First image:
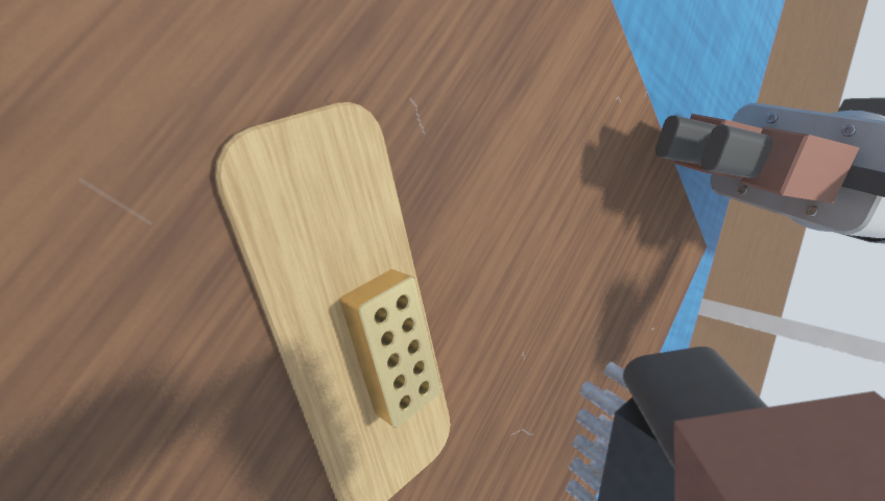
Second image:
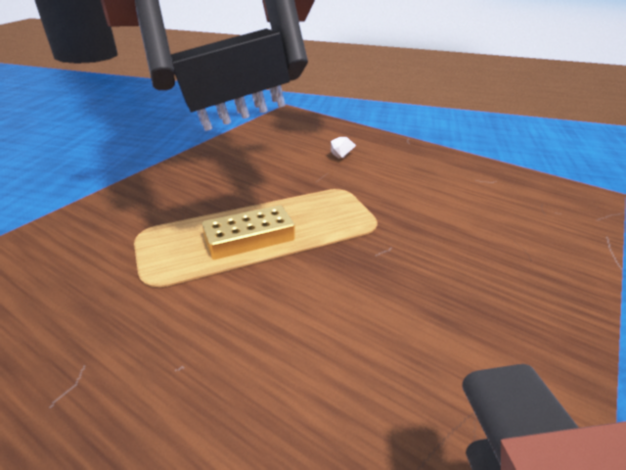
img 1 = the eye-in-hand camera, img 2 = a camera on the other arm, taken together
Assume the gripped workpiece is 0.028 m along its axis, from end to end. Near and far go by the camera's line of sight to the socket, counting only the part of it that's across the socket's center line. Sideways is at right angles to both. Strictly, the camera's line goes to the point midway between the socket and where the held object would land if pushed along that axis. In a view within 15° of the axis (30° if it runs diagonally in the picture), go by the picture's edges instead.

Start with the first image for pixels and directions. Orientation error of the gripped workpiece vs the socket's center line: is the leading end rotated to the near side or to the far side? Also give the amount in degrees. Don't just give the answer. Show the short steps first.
If it were straight, the gripped workpiece would be seen about 65° from end-on
It's seen about 71° from end-on
Its tail end leans 71 - 65 = 6° to the far side, so its leading end points to the near side
Answer: 6° to the near side

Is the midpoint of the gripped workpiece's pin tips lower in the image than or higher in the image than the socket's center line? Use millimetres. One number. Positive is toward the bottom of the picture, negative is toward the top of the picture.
-4.6

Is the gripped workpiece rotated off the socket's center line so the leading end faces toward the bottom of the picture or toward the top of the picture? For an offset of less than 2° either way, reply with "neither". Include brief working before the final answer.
Leading end at (588,429)
10 mm back along its center line: (628,459)
If it were straight, that would be at (630,451)
The difference has a component of 8.8 px toward the bottom of the picture
At about 4.92 px/mm, that's 8.8 / 4.92 = 1.8 mm
Its tail end leans asin(1.8 / 10) = 10° that way, so its leading end points toward the top of the picture
Answer: Up

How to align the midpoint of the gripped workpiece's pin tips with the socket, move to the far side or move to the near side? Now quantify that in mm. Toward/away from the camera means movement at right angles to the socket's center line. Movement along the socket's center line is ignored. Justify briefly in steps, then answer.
The first image: leading end at (588,429), socket at (404,354)
The second image: leading end at (243,114), socket at (248,222)
Let g be the gap along the axis, d the offset away from the first image's camera, and s the offset downward in the first image
s ≈ -4.6 mm
In the first image it looks 43.9 mm out along the axis: 0.7 g + 0.71 d + 0.02 s = 43.9
In the second image it looks 45.5 mm out along the axis: 0.81 g - 0.45 d + 0.36 s = 45.5
Solving: g = 59.9 mm, d = 2.9 mm
Answer: 2.9 mm to the near side

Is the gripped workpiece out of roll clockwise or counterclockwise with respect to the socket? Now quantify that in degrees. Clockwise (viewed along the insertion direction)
2° clockwise

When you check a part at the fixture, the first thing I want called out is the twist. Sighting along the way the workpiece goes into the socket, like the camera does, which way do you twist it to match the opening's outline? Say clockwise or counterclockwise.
counterclockwise
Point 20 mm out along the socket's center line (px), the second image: (245,189)
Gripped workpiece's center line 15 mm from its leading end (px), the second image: (232,78)
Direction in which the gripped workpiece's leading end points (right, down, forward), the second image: [0.18, 0.78, 0.60]
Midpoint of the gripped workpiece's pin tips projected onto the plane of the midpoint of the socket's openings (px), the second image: (252,228)
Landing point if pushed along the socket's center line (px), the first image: (418,343)

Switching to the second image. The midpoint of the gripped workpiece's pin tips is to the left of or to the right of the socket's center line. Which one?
Right

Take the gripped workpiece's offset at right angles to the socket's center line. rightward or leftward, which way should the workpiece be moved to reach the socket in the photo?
leftward

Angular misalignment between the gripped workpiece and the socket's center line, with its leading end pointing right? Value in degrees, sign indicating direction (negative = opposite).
12

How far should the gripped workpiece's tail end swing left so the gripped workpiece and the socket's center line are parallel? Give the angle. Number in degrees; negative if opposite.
-12
